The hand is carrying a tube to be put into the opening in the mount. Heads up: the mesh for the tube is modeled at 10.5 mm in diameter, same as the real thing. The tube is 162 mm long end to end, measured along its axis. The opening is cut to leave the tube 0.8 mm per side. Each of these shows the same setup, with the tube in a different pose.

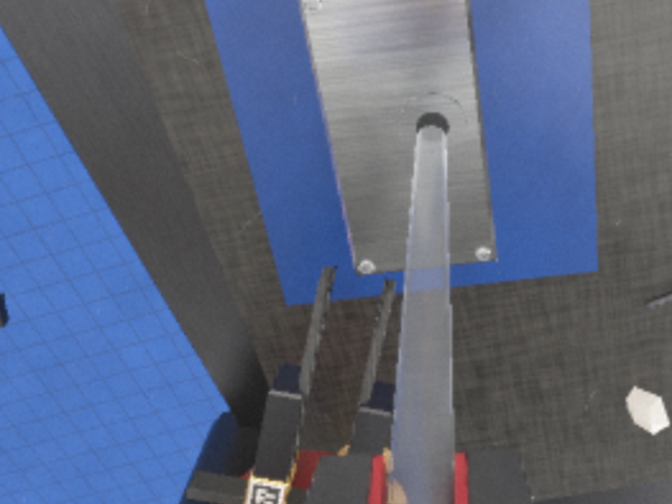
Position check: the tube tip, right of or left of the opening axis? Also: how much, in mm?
0 mm
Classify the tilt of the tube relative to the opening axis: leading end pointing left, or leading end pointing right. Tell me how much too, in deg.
0°
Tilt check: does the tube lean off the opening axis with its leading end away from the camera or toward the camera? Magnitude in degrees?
0°
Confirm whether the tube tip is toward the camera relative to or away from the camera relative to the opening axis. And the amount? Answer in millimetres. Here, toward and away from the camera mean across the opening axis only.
2 mm away
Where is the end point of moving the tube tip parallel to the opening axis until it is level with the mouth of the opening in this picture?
(431, 133)

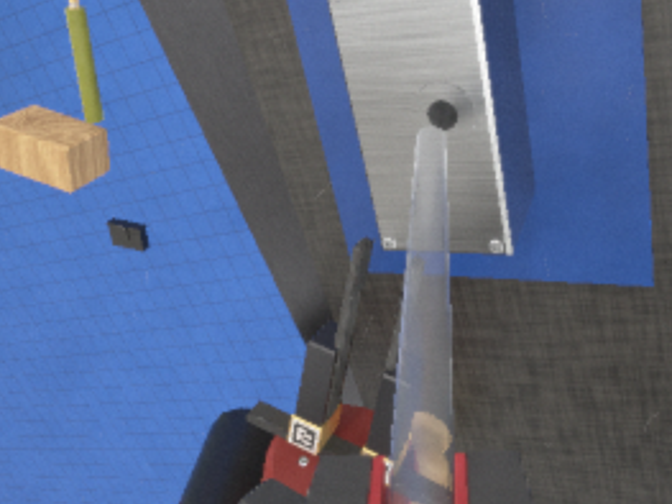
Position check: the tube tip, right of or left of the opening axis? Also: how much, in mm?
0 mm
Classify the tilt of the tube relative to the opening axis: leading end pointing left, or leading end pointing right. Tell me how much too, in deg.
18° left
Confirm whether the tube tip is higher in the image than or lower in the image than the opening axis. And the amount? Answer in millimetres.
4 mm lower
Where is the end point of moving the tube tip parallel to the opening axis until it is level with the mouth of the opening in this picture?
(443, 124)

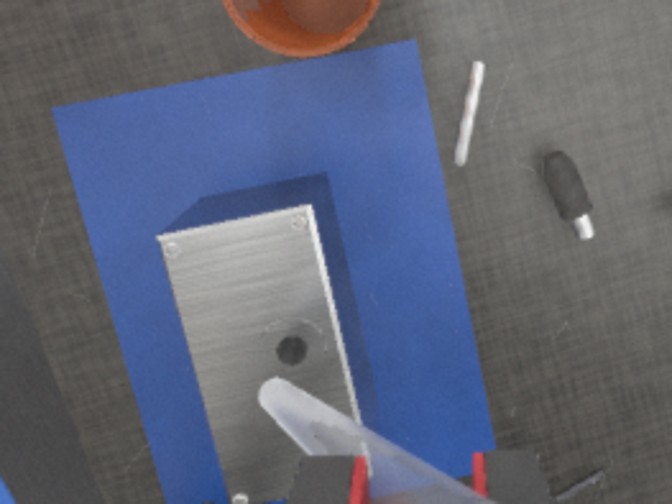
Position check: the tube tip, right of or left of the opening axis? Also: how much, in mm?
1 mm left
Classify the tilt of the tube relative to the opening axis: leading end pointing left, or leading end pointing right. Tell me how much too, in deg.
10° left
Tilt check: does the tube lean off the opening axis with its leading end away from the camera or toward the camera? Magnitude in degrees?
29° away
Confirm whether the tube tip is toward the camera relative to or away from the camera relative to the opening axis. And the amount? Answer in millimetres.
3 mm away
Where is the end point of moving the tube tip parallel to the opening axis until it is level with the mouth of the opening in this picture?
(287, 355)
